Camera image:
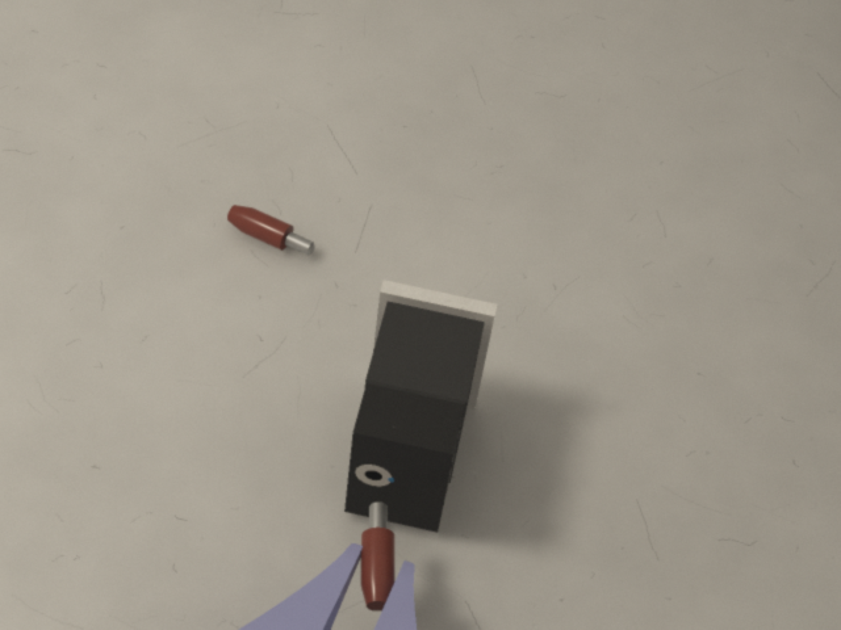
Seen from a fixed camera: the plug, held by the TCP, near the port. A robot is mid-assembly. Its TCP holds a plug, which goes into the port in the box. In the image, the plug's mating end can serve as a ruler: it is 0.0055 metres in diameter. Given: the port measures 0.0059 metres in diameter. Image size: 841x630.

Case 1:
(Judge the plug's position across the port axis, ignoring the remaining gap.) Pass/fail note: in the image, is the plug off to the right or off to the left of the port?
Off to the right
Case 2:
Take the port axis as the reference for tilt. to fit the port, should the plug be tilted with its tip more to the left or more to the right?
right
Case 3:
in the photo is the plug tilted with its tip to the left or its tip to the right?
left
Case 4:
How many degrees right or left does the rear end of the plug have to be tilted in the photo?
12° left.
